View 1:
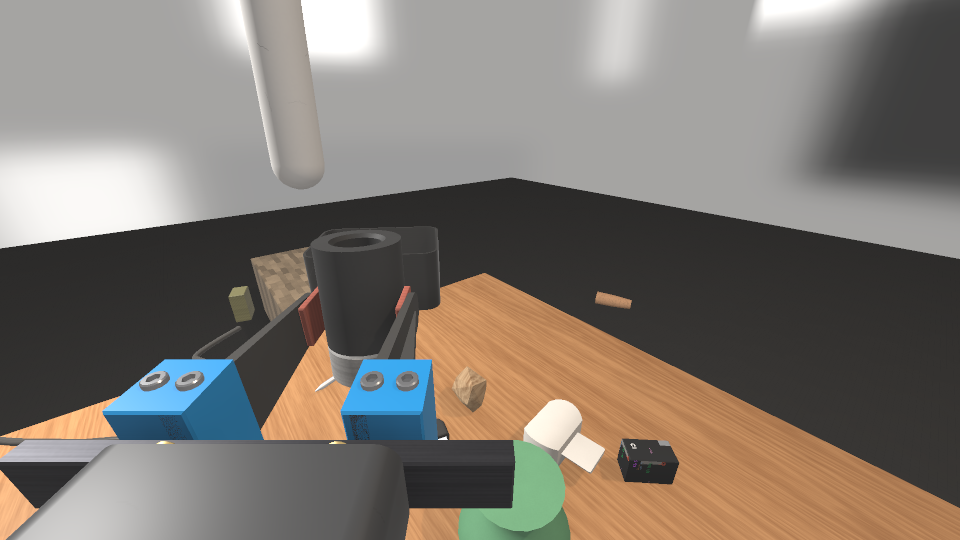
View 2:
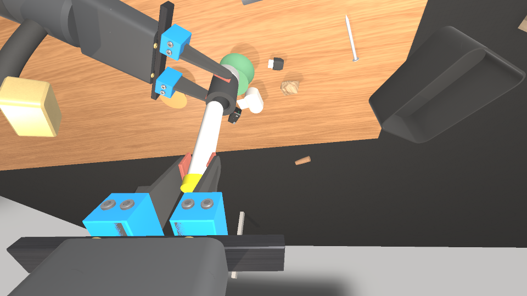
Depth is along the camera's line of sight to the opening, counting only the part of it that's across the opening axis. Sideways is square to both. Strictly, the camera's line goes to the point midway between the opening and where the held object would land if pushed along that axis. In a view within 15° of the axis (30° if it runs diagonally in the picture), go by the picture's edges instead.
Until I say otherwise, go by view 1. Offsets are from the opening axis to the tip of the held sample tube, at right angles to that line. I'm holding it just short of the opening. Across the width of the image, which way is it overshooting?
To the left.
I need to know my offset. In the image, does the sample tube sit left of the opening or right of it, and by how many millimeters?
Left of it, 15 mm
